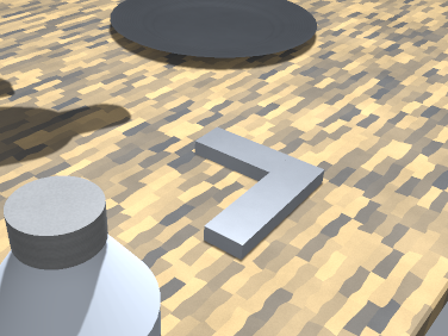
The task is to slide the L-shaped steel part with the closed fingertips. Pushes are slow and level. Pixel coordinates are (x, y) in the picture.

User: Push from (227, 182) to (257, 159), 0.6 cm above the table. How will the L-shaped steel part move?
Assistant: It slides, and turns clockwise by about 15° (seen from above).
